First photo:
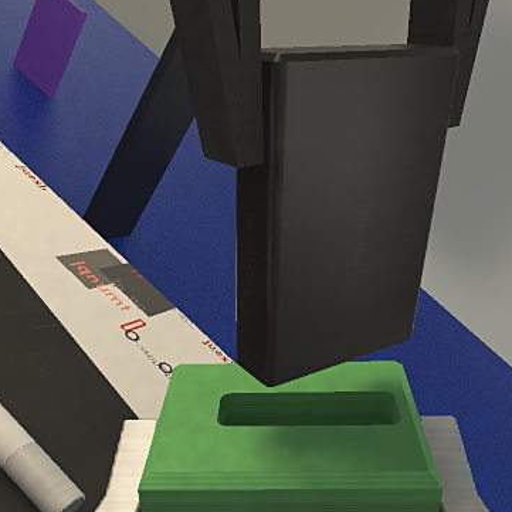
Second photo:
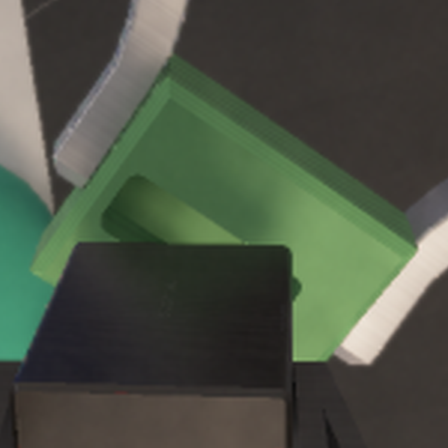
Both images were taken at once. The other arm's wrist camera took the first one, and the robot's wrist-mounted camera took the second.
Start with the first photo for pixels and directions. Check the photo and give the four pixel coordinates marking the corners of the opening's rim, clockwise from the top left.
(221, 393), (393, 391), (403, 424), (216, 426)
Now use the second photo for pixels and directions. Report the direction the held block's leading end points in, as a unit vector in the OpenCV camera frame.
[0.04, -0.38, 0.92]
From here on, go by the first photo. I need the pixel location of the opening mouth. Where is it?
(307, 408)
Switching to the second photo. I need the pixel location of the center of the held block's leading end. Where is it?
(182, 273)
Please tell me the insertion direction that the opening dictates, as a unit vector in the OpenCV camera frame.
[0.00, -0.41, 0.91]
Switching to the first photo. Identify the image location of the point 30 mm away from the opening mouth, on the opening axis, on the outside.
(309, 235)
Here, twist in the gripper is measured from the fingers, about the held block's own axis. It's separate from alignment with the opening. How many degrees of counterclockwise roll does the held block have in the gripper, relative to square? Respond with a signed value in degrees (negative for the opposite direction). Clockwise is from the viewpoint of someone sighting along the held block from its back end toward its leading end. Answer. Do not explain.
0
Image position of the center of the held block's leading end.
(327, 352)
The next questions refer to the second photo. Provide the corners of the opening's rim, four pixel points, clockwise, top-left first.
(133, 169), (307, 284), (265, 335), (94, 224)
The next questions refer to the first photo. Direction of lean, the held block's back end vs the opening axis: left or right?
right
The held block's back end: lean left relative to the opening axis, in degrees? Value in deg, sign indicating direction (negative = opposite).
-3
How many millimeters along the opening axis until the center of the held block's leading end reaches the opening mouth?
10.9 mm
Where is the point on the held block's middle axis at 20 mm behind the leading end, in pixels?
(338, 229)
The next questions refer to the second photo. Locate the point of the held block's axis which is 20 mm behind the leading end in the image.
(168, 337)
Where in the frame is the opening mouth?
(201, 255)
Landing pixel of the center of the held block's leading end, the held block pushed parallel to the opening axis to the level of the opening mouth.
(184, 242)
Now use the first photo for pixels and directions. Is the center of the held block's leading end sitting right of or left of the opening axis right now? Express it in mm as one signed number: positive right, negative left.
3.0
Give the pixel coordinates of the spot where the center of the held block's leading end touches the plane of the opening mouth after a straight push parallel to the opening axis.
(325, 408)
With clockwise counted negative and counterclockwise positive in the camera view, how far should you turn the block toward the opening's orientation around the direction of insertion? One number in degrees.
-36°
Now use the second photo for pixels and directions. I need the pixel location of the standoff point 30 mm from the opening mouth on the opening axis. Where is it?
(195, 352)
